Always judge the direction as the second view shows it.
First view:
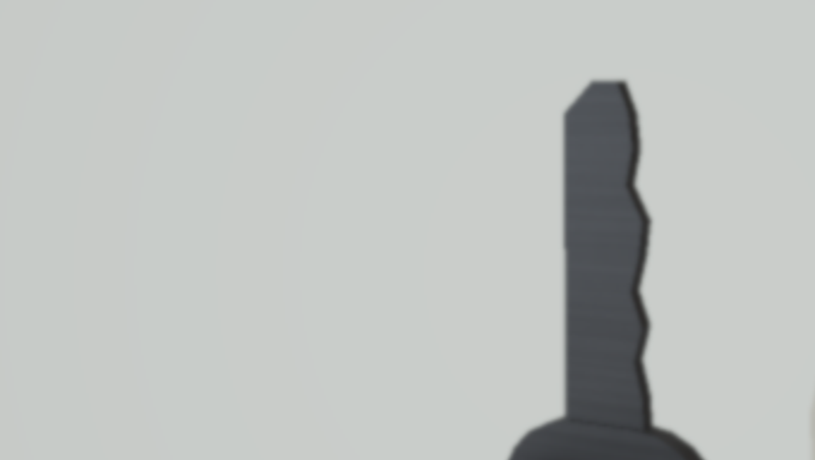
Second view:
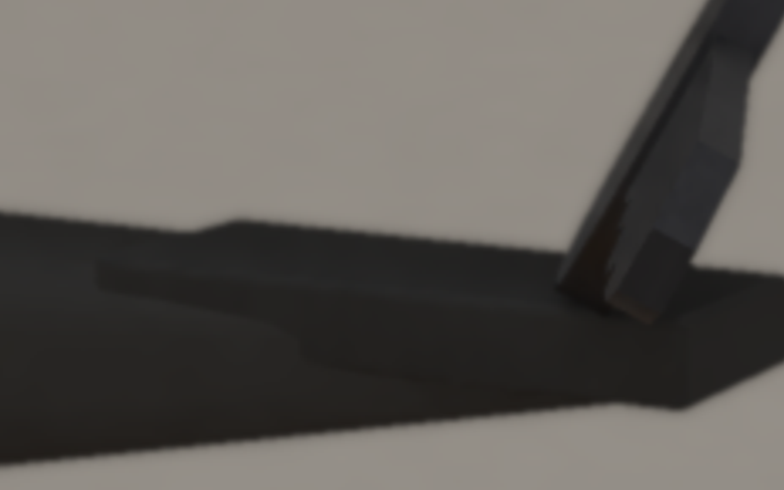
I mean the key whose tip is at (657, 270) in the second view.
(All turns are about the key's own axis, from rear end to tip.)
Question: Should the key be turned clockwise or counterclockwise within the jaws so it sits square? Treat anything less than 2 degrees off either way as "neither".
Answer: Counterclockwise
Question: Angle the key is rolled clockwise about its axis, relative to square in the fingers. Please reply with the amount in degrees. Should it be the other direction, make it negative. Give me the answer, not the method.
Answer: 30
